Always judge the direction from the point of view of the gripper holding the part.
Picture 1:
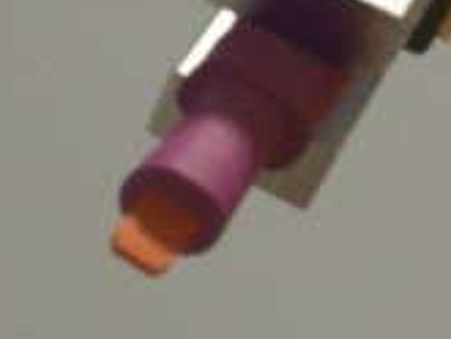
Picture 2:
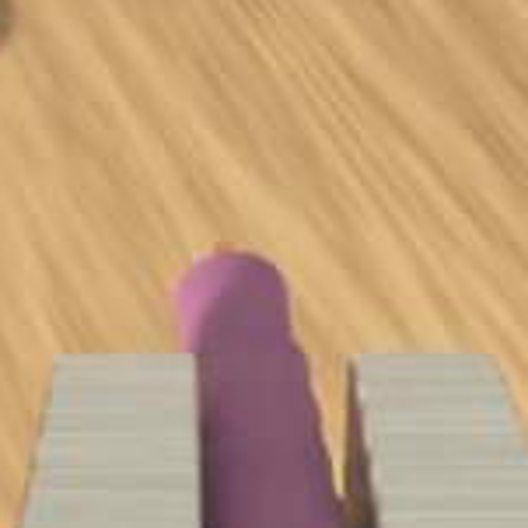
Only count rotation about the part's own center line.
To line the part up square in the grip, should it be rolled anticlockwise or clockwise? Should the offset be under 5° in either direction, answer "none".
clockwise

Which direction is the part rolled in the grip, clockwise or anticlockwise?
anticlockwise
